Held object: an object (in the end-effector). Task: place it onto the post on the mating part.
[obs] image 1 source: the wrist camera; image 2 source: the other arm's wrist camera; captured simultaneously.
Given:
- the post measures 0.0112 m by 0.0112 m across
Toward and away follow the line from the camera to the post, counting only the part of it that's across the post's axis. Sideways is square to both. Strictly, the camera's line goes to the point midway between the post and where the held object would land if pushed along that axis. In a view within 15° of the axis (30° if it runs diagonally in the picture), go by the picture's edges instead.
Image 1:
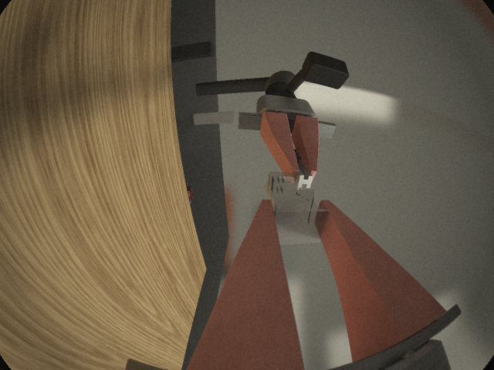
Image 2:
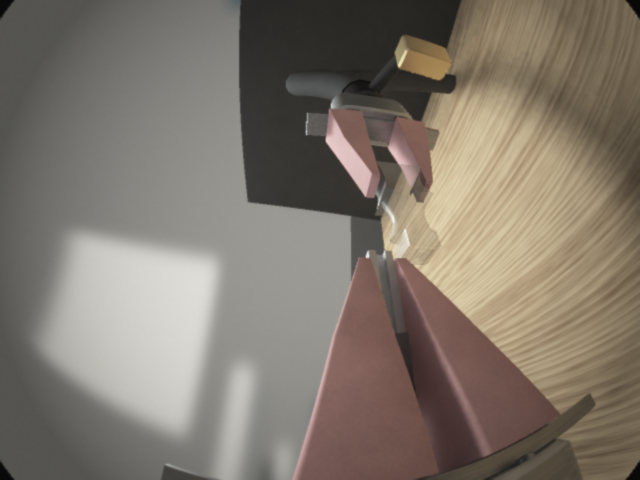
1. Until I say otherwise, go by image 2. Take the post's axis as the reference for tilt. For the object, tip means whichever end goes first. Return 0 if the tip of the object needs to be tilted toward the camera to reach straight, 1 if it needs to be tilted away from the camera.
0
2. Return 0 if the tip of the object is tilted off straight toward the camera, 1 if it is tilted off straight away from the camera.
1
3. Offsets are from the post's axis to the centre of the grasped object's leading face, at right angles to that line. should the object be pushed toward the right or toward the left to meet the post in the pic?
toward the left
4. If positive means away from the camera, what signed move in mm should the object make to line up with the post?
-10.2 mm
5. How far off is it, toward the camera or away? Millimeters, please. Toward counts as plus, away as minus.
-10.2 mm
